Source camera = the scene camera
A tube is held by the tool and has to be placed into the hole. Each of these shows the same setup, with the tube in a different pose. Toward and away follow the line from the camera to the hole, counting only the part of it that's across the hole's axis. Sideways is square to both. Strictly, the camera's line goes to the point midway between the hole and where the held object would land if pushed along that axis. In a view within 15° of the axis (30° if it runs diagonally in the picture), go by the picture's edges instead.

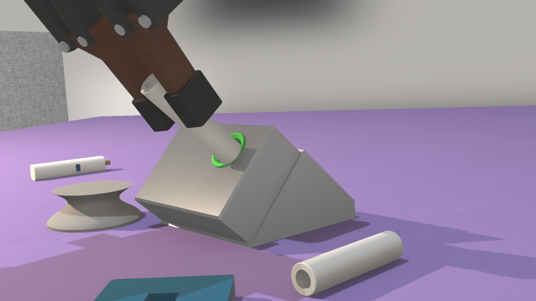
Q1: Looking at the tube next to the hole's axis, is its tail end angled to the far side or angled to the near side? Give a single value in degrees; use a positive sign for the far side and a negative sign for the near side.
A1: 0

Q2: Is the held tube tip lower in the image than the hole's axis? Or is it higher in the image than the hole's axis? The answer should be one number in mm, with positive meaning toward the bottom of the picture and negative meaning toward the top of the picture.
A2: 0

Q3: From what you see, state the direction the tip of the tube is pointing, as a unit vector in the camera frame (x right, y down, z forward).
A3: [0.60, 0.57, 0.56]

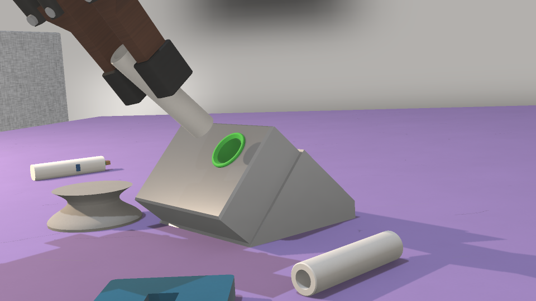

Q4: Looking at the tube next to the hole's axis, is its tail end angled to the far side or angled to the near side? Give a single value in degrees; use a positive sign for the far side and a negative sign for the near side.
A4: 0

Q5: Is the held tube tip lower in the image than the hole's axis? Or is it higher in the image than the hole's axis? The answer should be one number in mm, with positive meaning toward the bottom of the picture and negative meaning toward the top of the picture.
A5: 0

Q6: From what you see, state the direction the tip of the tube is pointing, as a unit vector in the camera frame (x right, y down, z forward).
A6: [0.60, 0.57, 0.56]

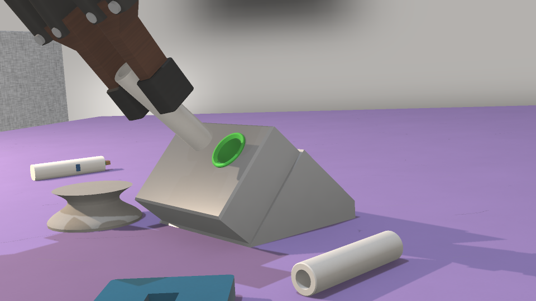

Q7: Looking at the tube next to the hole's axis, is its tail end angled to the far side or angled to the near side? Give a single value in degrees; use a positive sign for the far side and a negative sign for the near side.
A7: -1

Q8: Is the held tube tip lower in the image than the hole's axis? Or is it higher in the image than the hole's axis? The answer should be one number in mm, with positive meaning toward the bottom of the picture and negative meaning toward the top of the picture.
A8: 5

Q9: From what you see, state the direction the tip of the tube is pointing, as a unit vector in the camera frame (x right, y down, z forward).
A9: [0.59, 0.57, 0.58]

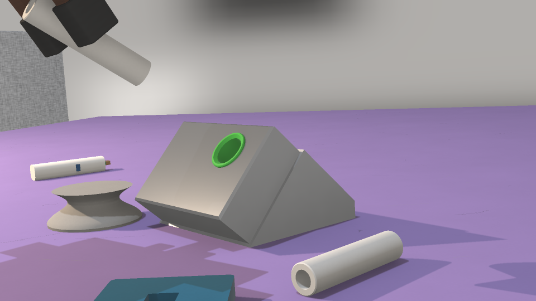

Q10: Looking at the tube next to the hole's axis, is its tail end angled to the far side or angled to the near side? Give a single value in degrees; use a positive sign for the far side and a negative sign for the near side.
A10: 0

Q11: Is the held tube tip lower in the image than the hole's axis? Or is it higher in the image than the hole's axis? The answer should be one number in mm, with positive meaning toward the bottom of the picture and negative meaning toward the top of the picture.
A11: 0

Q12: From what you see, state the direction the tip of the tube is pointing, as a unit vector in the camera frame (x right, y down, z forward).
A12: [0.71, 0.43, 0.56]

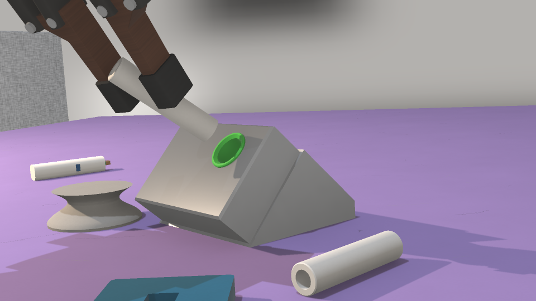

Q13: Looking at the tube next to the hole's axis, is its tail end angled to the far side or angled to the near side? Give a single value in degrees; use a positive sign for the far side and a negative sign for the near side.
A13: 10

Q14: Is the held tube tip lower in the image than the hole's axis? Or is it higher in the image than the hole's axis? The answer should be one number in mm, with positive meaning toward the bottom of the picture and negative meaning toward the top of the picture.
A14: -1

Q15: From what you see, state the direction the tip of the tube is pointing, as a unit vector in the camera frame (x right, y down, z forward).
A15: [0.76, 0.51, 0.41]
